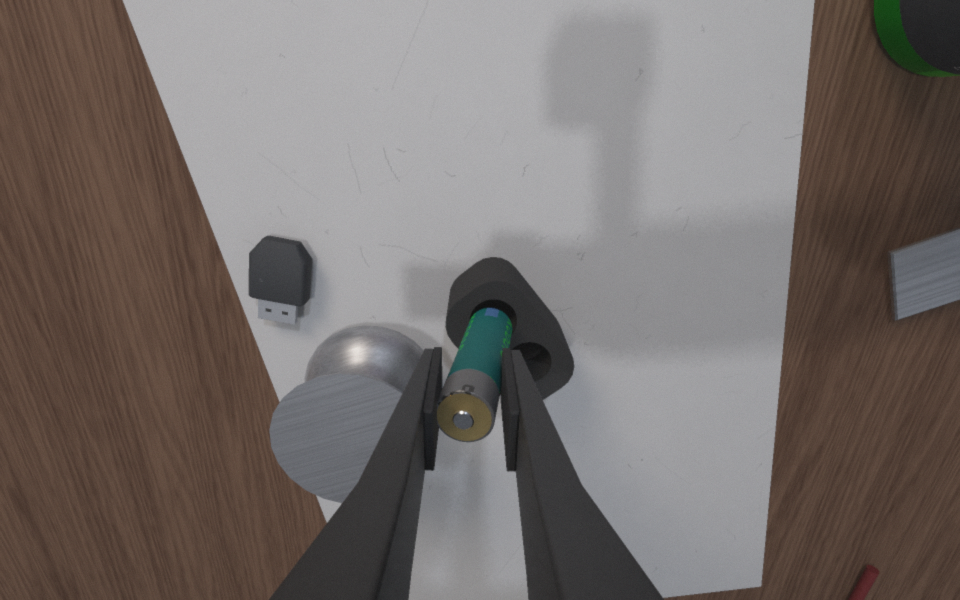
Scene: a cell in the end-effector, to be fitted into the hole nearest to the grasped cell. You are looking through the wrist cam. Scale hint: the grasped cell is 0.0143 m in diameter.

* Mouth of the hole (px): [493, 321]
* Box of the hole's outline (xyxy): [469, 299, 517, 342]

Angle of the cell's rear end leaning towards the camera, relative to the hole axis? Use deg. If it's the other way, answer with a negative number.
+1
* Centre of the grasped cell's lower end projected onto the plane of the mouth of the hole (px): [490, 323]
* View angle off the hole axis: 24°

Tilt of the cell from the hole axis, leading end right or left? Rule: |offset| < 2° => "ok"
Right

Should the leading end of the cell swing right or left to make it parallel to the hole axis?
Left
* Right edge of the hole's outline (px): [517, 319]

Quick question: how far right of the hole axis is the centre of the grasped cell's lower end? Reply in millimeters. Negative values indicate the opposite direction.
-1.0

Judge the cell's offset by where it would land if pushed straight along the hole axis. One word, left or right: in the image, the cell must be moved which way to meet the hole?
right
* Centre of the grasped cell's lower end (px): [490, 327]
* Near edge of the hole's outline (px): [491, 299]
